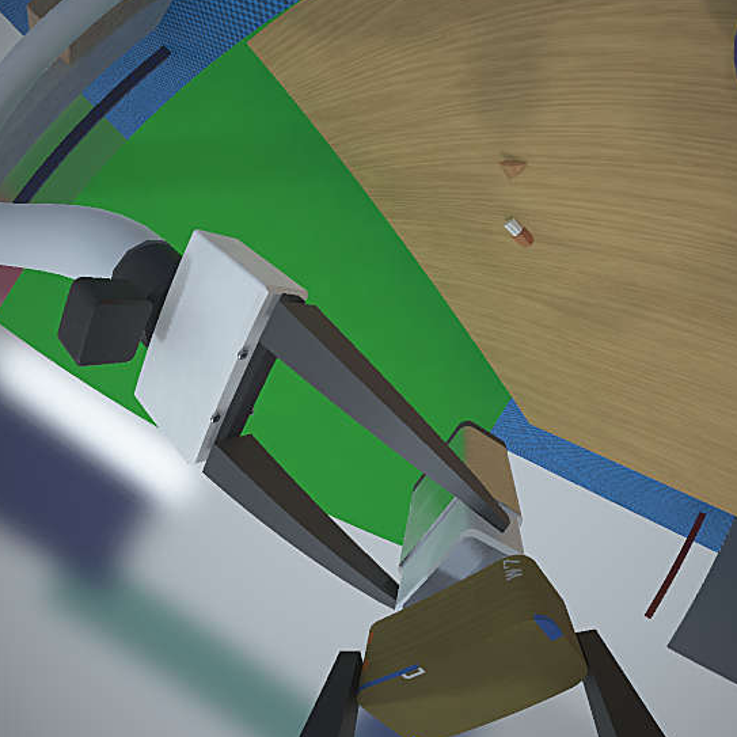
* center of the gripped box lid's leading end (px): [466, 624]
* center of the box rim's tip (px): [457, 587]
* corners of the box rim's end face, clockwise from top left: [468, 525], [530, 558], [447, 637], [391, 611]
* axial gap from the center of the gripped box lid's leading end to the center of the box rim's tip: 26.2 mm
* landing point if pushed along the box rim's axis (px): [466, 570]

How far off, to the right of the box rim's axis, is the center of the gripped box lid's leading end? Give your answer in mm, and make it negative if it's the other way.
3.2

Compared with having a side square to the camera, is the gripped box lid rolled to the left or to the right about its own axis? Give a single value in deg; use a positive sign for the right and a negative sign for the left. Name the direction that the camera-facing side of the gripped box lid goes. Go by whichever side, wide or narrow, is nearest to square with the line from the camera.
-29

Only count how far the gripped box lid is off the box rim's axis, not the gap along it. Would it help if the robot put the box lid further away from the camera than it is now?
Yes

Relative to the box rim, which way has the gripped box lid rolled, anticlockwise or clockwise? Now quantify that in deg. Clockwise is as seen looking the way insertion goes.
clockwise, 23 degrees

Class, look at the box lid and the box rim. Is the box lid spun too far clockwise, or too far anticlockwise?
clockwise

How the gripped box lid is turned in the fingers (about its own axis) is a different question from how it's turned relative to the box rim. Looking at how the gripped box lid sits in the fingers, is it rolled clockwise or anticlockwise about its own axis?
anticlockwise

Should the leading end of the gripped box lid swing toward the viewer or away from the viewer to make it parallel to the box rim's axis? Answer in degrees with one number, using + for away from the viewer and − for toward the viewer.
-3

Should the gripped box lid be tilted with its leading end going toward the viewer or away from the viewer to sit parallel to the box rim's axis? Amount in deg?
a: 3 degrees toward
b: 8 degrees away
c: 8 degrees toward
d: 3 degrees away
a

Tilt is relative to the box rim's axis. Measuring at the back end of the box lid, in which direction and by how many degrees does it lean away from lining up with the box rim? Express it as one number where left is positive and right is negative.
-3°
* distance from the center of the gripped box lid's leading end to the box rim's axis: 8.8 mm
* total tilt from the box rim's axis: 4 degrees
